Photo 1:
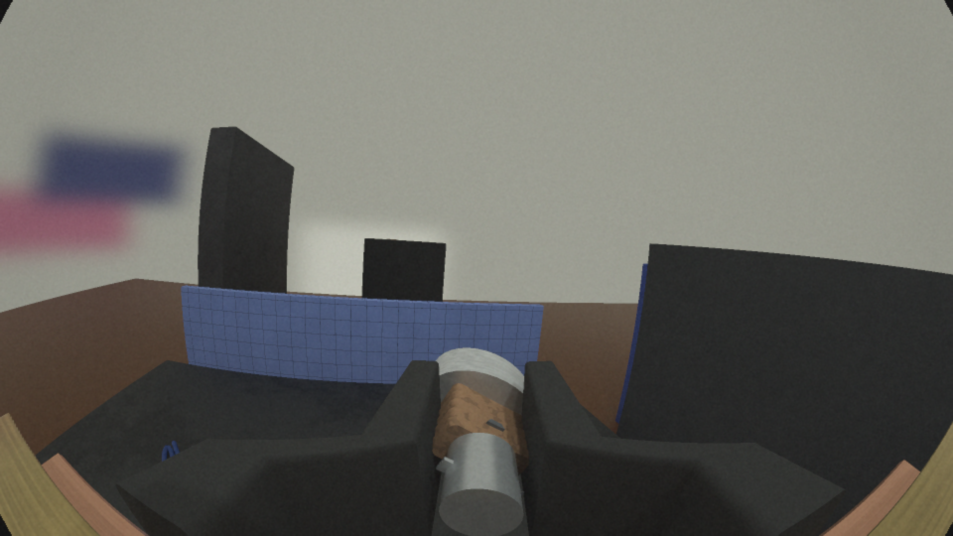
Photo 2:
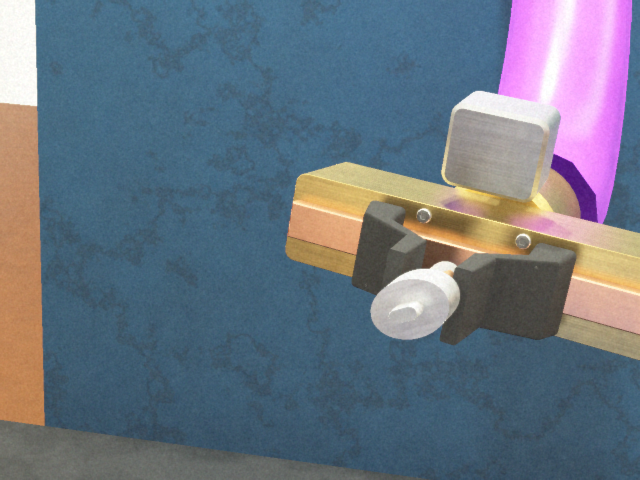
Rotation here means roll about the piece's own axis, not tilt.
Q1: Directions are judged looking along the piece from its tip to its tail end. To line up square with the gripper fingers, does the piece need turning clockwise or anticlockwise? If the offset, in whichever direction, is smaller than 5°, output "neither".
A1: clockwise

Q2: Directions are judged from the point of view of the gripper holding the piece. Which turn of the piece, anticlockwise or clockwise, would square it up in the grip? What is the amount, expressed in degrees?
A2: anticlockwise, 32°

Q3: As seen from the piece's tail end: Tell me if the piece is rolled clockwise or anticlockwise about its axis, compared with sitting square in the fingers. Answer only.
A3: clockwise

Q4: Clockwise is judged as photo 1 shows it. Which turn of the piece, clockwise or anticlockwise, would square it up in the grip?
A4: anticlockwise
